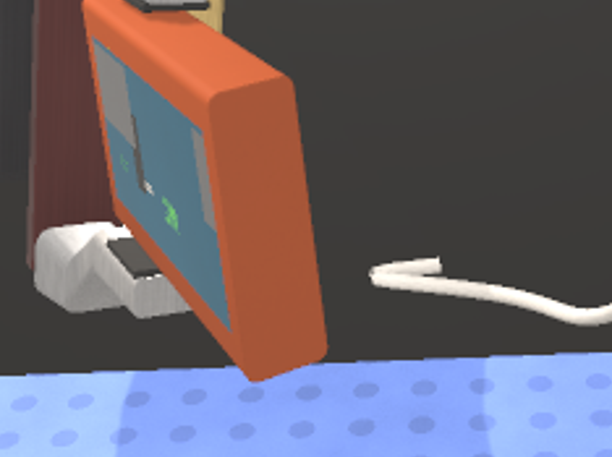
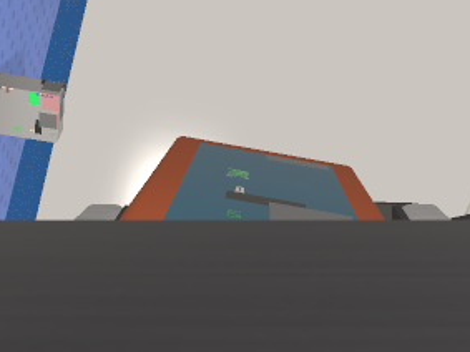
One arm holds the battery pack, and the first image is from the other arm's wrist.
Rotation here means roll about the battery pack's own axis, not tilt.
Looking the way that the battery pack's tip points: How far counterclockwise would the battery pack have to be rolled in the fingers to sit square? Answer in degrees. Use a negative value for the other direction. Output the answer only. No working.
+10
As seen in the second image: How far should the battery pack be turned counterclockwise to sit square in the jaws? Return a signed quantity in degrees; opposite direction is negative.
+10
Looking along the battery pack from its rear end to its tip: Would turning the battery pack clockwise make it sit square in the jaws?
no
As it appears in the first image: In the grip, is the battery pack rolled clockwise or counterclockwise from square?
counterclockwise
